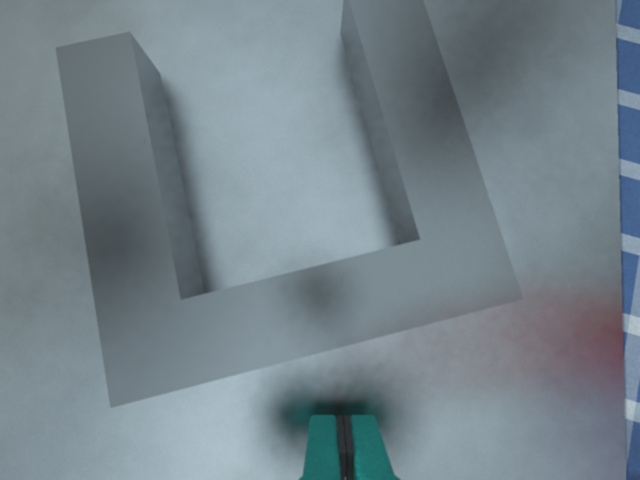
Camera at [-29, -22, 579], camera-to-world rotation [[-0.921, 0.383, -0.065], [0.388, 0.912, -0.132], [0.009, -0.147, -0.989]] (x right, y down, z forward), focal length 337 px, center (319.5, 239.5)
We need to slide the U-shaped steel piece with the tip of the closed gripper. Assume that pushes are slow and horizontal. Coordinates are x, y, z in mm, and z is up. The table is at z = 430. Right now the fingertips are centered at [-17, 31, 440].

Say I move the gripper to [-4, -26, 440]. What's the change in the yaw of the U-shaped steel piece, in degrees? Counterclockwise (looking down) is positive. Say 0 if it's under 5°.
-13
